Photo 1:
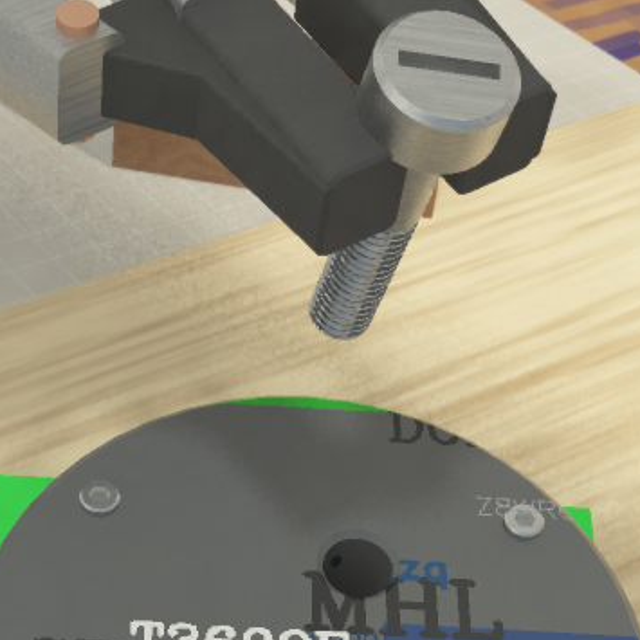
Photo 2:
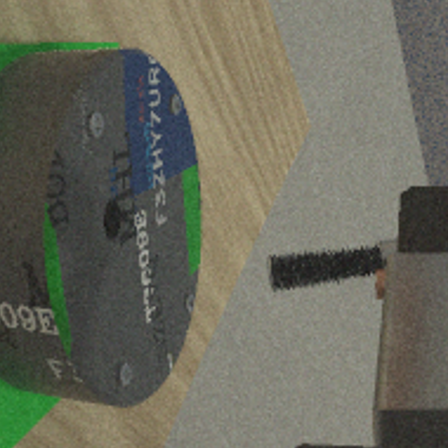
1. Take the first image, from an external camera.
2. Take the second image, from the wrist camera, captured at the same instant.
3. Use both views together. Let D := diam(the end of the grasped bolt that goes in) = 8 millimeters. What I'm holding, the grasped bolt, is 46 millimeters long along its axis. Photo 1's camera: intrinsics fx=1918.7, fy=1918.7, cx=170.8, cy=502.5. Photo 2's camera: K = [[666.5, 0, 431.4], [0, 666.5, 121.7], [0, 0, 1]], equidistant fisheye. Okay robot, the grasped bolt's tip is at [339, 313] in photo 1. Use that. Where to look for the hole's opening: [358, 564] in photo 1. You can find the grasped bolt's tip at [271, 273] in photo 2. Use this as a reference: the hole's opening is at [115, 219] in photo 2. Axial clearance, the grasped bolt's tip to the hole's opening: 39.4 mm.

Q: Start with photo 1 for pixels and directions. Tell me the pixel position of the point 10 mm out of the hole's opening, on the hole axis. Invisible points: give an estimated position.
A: [368, 522]

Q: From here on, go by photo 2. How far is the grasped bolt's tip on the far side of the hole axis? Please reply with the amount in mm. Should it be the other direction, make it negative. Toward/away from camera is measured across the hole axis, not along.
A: -7.2

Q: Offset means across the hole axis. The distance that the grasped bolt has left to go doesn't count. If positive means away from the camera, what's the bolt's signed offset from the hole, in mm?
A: -7.2 mm

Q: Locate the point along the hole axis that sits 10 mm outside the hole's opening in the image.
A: [154, 221]

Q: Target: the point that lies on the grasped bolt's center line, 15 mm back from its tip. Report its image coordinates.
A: [343, 264]

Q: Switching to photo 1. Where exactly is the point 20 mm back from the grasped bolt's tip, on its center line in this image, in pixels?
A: [381, 218]

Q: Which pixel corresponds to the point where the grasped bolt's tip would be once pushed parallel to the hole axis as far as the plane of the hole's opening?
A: [303, 500]

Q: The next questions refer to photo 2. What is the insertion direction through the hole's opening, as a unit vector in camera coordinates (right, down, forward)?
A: [-1.00, 0.00, 0.00]

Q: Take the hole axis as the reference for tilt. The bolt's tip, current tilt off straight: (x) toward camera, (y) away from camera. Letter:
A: x

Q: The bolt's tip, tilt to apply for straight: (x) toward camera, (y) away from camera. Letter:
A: y

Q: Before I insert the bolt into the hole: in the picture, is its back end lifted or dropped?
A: Lifted

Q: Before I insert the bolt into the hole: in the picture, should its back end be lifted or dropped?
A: Dropped

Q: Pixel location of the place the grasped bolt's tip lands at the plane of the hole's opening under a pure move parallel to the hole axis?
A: [99, 263]

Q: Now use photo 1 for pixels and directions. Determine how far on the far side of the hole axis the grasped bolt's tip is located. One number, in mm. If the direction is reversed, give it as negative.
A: +8.3
